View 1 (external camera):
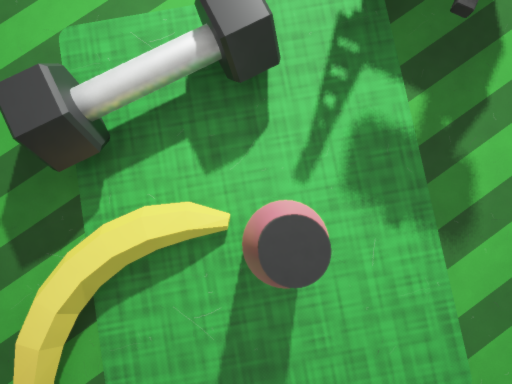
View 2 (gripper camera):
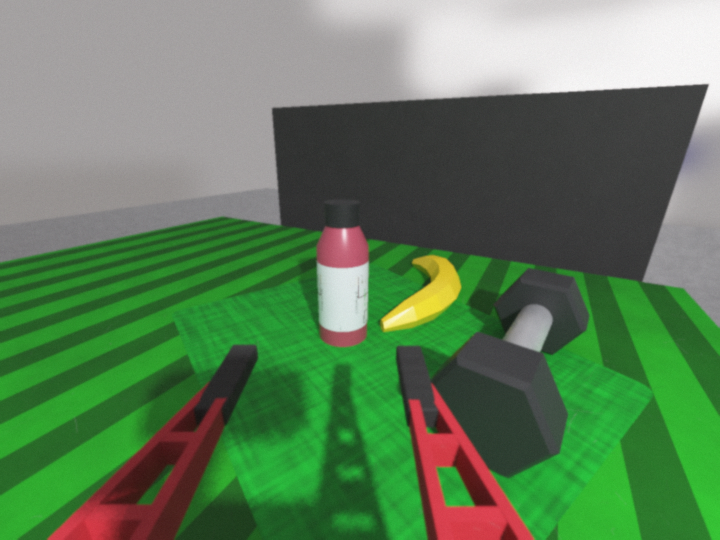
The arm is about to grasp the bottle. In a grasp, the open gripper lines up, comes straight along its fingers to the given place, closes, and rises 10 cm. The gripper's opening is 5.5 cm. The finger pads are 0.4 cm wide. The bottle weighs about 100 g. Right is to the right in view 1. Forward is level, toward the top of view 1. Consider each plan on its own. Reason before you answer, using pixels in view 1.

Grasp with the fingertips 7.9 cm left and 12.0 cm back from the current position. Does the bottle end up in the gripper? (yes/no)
Open fingertips: (206, 190) and (306, 238)
Their height above the table: 8.4 cm
Way in: a finger hits the bottle at (318, 216).
Answer: no

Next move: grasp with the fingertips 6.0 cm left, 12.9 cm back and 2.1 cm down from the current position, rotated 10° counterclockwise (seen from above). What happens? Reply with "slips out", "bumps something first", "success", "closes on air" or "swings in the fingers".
Open fingertips: (242, 217) and (337, 244)
Their height above the table: 6.3 cm
Way in: a finger hits the dumbbell at (272, 13).
Answer: bumps something first
